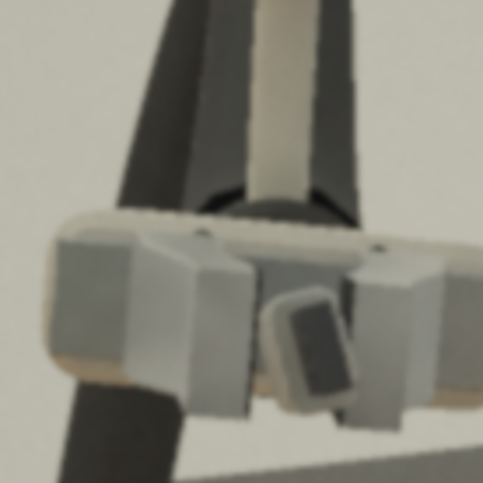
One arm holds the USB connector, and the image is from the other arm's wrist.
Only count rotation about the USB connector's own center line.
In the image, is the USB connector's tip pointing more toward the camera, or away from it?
Toward

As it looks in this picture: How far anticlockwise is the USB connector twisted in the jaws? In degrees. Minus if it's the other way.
19

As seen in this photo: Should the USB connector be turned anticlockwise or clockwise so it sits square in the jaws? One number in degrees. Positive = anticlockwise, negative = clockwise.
-19
